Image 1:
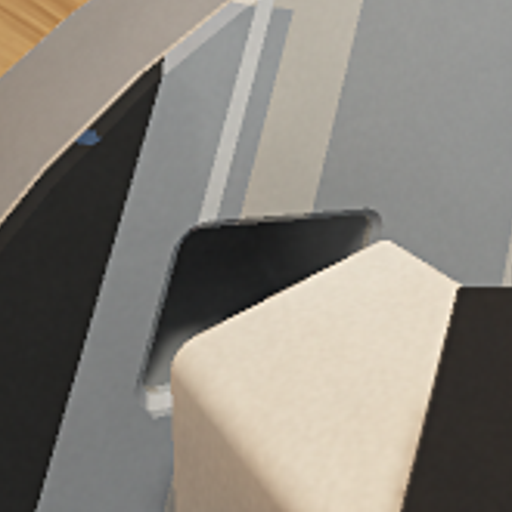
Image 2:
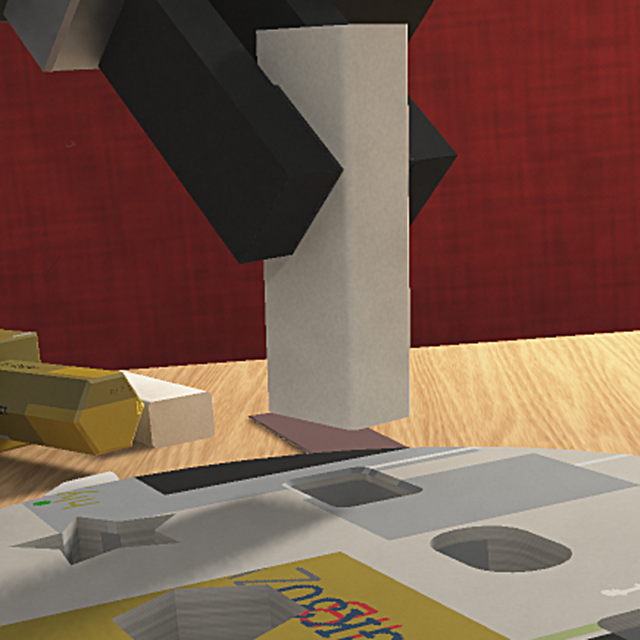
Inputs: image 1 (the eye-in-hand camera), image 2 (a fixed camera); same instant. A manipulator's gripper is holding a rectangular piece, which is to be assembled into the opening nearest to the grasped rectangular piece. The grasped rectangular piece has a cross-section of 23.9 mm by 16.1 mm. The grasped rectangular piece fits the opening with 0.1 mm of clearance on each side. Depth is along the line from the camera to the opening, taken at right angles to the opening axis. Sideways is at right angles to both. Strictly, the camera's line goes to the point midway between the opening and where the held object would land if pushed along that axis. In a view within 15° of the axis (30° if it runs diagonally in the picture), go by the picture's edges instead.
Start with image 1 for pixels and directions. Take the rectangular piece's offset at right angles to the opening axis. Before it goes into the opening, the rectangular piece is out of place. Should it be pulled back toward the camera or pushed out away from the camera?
Pushed out
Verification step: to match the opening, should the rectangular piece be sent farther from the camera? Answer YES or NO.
YES
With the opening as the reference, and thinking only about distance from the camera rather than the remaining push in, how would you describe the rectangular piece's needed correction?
Further from the camera
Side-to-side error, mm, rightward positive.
-2.1 mm
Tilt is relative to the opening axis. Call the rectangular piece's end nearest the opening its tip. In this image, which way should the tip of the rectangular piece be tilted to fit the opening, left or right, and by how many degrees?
Right, 4 degrees
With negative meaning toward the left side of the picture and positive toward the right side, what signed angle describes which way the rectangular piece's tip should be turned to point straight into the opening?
+4°
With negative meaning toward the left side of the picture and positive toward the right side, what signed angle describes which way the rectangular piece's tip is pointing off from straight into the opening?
-4°
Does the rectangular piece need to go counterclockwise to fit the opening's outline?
No
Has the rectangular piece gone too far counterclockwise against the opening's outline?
Yes
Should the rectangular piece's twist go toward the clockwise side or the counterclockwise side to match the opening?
clockwise
